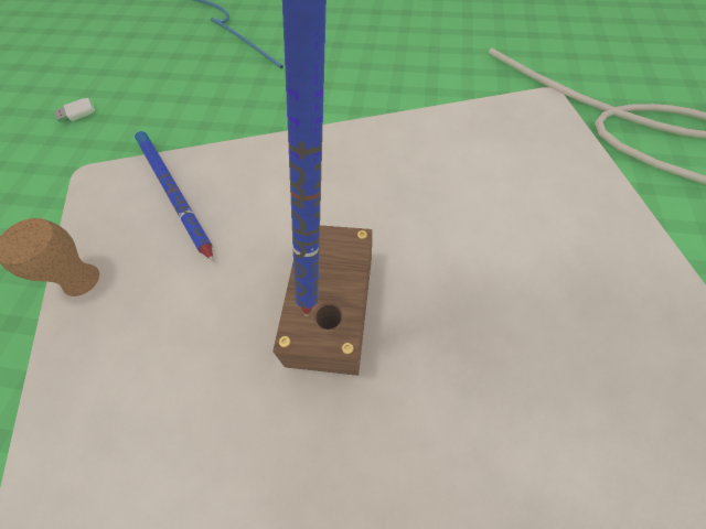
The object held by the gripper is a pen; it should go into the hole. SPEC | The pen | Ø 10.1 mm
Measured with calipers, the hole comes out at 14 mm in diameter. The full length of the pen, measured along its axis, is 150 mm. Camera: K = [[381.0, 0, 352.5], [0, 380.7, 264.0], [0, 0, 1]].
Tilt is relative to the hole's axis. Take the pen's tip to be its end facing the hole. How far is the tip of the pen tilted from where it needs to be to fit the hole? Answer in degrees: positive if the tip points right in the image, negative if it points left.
-11°
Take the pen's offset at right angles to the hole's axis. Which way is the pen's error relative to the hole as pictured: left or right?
Left
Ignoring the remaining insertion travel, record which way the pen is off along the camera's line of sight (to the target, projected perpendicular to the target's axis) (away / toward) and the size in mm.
Toward, 7.4 mm
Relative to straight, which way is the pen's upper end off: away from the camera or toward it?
Its upper end is off away from the camera.
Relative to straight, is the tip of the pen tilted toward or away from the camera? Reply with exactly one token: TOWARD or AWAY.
TOWARD
